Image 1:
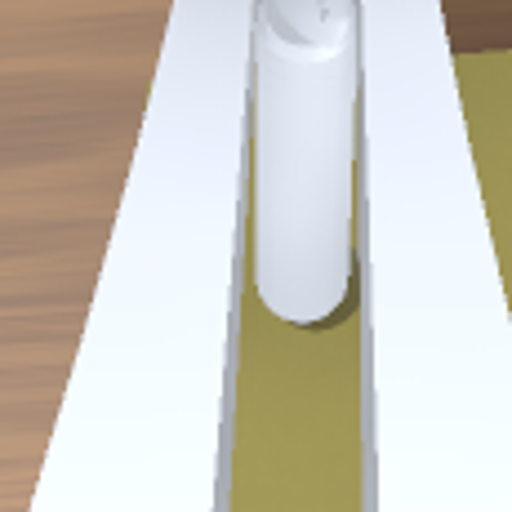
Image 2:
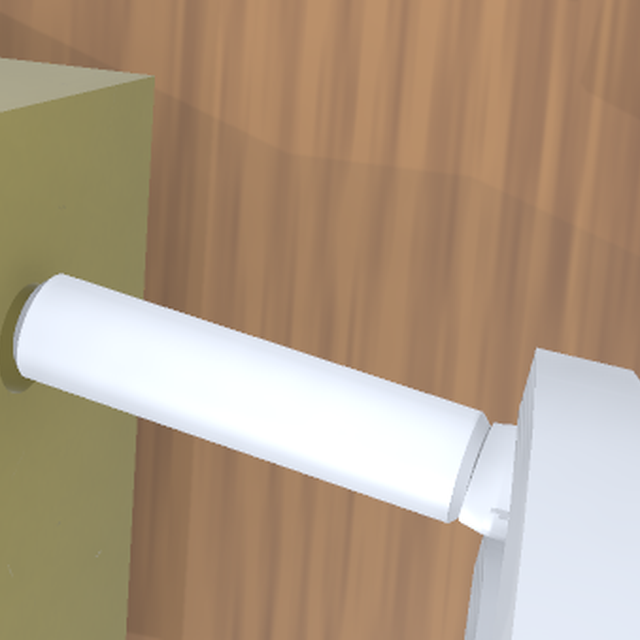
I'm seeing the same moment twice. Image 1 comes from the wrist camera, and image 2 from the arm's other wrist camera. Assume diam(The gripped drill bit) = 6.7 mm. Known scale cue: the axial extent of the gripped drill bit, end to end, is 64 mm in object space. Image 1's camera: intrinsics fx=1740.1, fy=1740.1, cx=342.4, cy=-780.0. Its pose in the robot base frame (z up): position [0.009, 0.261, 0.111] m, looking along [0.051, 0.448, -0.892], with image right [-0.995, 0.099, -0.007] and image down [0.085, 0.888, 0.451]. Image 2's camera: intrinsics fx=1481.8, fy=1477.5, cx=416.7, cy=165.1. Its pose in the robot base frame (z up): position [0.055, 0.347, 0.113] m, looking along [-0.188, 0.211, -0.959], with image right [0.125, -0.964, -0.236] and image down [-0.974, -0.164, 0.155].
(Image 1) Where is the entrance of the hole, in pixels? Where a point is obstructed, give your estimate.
(319, 282)
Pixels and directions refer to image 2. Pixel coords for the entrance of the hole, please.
(26, 338)
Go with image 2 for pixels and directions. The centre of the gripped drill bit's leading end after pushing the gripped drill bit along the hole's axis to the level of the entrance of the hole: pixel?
(25, 320)
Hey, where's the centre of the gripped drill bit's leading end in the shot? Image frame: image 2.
(35, 322)
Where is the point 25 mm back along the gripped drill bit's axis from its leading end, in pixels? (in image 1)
(306, 51)
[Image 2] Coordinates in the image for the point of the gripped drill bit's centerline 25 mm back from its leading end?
(413, 449)
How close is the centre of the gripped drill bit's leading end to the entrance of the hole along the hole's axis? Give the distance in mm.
0.7 mm
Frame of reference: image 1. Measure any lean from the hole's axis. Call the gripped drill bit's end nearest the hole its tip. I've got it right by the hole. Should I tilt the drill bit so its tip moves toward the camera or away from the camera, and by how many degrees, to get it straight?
Tip toward the camera, 3°
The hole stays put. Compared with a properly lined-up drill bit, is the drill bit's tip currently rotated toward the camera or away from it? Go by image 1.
The tip is rotated 3° away from the camera.
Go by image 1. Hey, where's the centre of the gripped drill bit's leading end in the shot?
(302, 280)
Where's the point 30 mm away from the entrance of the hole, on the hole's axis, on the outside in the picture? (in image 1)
(252, 4)
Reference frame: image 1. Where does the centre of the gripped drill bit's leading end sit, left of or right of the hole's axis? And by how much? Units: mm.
left, 1.2 mm
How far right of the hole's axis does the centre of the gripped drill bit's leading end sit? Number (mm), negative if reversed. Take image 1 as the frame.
-1.2
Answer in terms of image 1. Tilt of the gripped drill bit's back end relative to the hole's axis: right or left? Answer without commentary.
right
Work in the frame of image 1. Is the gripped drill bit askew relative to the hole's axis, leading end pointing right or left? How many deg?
left, 9°
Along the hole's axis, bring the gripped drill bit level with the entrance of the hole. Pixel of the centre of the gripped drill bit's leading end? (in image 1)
(303, 286)
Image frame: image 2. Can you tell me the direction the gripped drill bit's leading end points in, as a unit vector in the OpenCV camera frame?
[-0.94, -0.28, 0.19]
